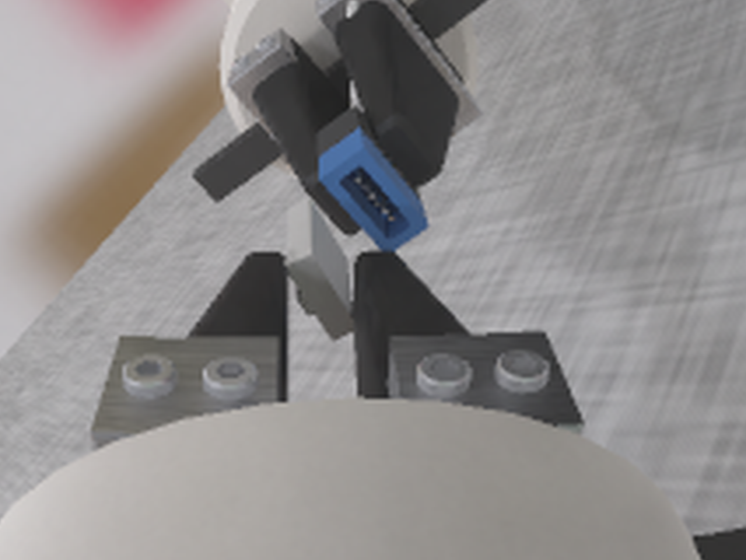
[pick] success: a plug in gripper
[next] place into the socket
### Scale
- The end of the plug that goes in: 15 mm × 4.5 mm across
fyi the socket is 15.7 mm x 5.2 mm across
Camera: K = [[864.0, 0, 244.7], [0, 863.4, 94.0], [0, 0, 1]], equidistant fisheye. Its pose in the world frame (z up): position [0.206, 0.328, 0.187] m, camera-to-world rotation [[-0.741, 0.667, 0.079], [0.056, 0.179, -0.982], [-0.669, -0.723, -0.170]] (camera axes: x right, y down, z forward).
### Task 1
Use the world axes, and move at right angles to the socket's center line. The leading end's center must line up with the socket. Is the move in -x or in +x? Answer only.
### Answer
-x

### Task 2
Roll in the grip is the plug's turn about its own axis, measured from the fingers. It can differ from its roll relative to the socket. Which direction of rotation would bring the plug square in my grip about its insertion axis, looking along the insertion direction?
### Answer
Clockwise

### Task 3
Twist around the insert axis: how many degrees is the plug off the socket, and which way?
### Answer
10°, clockwise

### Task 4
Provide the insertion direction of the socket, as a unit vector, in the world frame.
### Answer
[-0.18, -0.98, 0.03]

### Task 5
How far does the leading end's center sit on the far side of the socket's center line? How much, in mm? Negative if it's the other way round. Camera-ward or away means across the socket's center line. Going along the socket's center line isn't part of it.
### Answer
+4.7

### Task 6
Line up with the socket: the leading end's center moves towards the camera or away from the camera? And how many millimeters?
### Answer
4.7 mm towards

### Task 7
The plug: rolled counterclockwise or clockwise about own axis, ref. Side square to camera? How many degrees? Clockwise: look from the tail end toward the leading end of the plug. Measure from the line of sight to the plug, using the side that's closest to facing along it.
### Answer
25 degrees counterclockwise

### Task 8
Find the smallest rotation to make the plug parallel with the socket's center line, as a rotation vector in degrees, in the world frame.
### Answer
[0, 0, 0]

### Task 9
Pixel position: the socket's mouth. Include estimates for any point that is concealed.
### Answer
(375, 203)

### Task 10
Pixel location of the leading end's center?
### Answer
(319, 234)

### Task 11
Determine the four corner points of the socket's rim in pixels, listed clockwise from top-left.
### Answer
(337, 181), (361, 164), (412, 225), (389, 241)

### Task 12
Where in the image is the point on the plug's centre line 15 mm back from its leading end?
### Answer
(321, 275)

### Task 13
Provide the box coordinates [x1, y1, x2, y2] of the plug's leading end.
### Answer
[288, 196, 348, 270]

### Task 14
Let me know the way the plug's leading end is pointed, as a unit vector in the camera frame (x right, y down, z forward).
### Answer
[0.05, -0.32, 0.95]

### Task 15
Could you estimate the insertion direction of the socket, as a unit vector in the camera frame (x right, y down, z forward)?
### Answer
[0.05, -0.32, 0.95]

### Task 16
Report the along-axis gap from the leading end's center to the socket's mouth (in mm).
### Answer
0.1

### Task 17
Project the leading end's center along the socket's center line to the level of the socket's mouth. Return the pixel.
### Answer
(319, 233)

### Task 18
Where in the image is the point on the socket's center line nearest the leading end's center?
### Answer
(375, 204)
